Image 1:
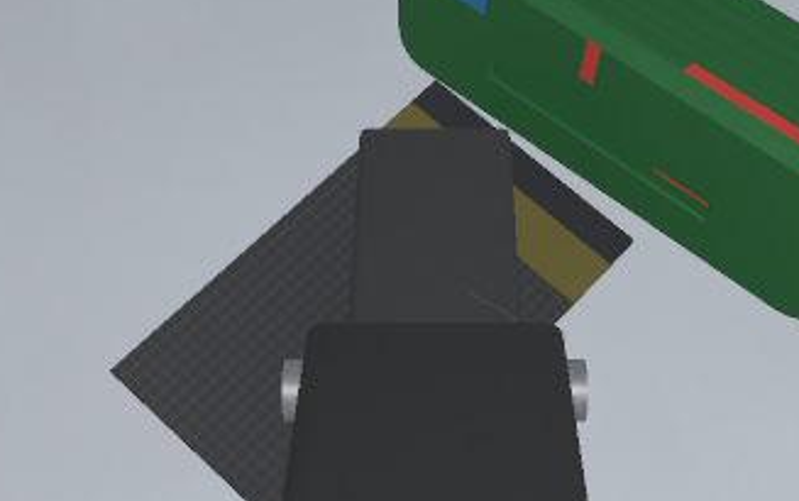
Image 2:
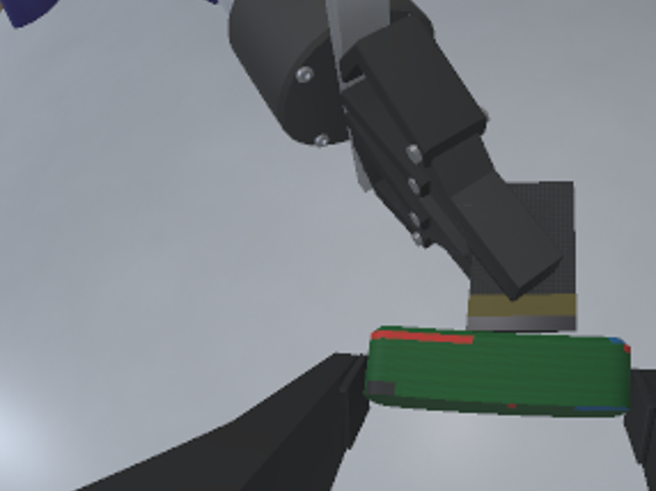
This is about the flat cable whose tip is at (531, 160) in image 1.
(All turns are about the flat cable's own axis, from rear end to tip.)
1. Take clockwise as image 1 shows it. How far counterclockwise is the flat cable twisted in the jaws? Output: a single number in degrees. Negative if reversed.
-14

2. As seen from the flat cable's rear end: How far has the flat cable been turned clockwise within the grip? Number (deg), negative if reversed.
14
